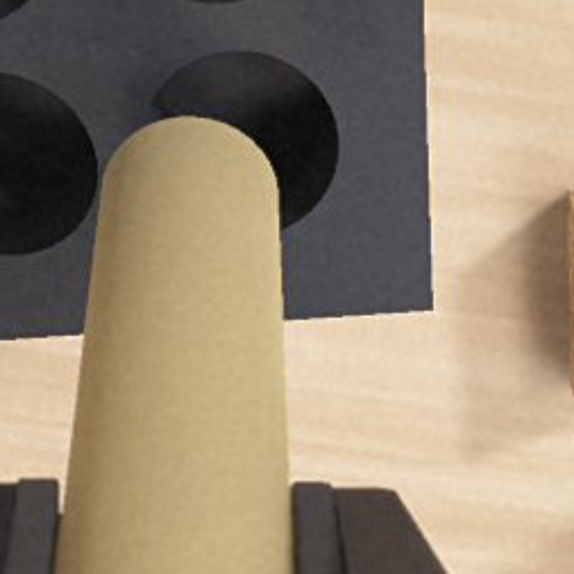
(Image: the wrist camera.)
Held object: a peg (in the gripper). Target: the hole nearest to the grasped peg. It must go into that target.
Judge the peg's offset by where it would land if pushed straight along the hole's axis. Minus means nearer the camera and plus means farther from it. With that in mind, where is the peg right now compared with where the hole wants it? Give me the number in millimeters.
+1.0 mm
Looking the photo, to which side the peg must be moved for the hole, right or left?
Right
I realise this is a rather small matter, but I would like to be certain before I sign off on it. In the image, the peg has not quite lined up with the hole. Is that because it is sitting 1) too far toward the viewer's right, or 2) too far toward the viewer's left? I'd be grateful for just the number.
2
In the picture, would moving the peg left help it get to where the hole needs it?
No
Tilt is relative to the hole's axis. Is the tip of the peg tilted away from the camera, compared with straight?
No
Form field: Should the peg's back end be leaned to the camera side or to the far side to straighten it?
The back end should be leaned 5° to the camera side.
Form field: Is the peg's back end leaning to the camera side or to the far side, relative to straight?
The back end leans 5° to the far side.
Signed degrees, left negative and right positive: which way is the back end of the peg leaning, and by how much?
+3°
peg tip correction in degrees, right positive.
3
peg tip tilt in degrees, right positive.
-3
